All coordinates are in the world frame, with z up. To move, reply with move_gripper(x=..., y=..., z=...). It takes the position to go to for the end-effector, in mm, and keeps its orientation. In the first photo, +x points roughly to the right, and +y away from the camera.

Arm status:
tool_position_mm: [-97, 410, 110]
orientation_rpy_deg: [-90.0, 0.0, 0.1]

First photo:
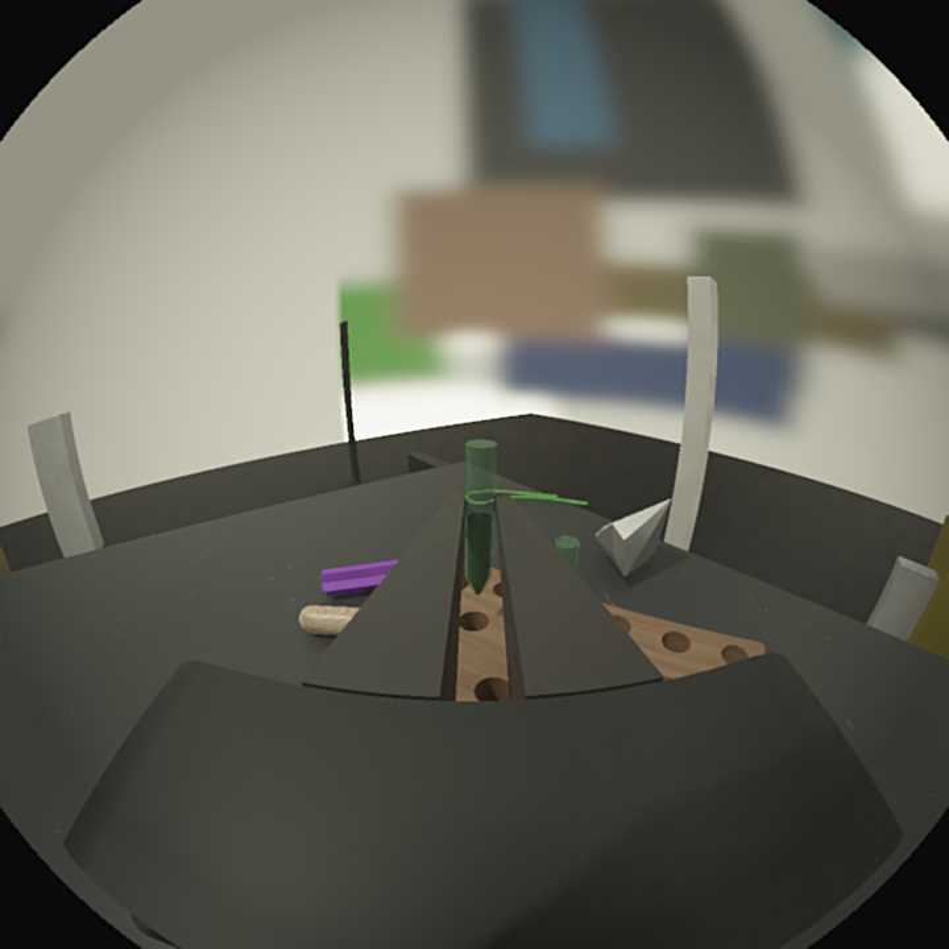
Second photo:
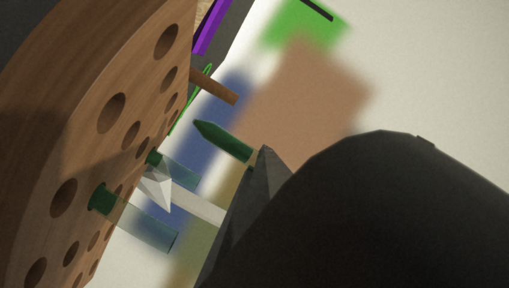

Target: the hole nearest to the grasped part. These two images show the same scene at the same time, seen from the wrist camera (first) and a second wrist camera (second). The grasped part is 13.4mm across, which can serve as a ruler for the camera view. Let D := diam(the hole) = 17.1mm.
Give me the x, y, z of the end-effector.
[-97, 410, 110]
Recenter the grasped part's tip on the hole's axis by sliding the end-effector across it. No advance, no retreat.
move_gripper(x=-100, y=410, z=110)
